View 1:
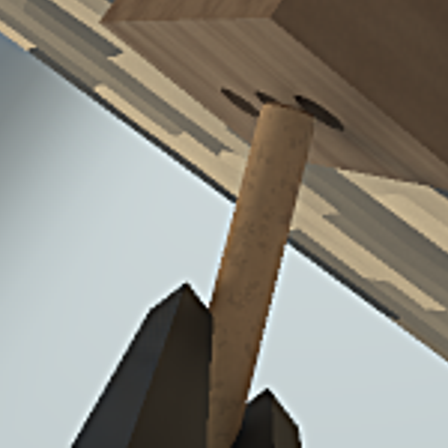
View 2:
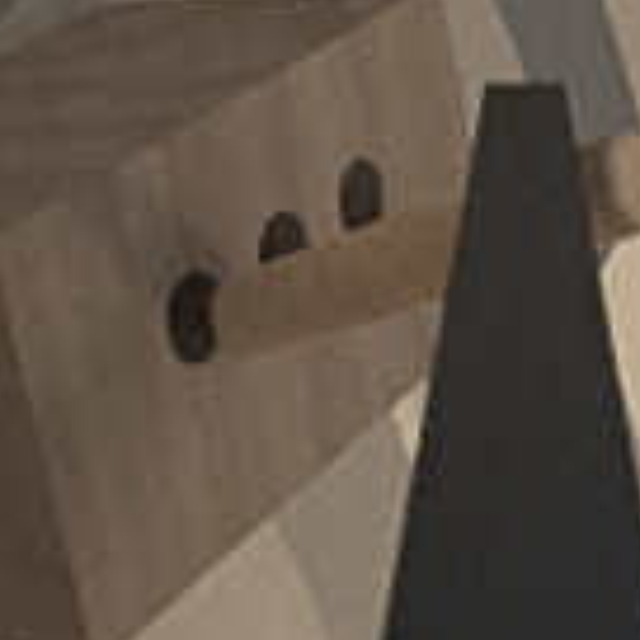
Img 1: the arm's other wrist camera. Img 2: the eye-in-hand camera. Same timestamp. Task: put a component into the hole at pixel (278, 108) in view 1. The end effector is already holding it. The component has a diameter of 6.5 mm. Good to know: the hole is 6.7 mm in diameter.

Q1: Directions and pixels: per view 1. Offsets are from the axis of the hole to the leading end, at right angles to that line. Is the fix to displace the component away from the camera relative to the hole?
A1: Yes

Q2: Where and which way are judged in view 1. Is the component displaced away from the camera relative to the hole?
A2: No

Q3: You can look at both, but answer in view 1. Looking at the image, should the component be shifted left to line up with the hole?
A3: Yes

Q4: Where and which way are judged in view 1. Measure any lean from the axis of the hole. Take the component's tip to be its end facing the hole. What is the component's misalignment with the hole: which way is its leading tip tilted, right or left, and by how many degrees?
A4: Left, 19 degrees
